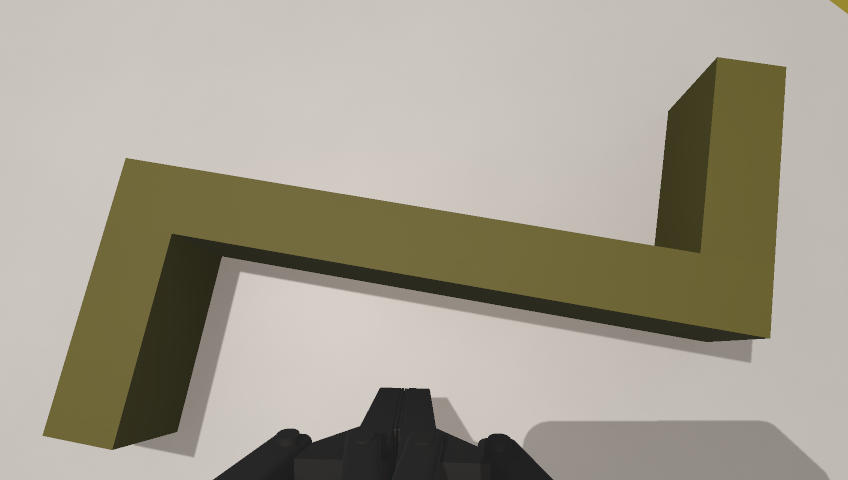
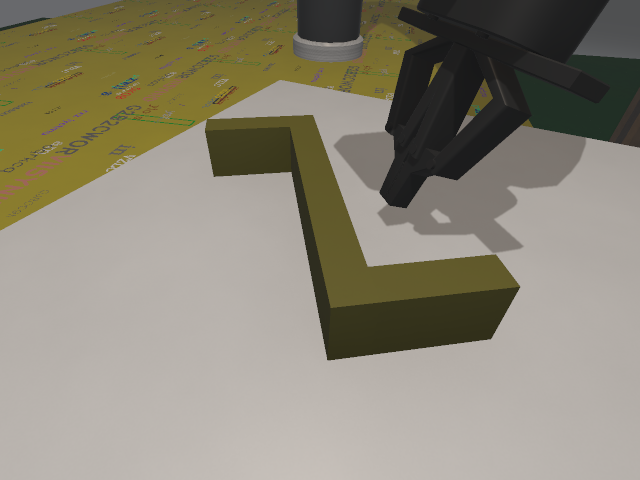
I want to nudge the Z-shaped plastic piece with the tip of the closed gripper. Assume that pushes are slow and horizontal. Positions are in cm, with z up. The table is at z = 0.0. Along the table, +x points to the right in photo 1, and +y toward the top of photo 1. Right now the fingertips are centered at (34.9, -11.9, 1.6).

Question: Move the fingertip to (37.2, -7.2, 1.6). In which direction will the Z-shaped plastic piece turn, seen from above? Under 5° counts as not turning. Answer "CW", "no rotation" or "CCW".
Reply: CCW

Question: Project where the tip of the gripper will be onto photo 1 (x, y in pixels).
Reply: (491, 226)

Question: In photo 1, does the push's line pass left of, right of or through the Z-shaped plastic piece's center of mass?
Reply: Right of it
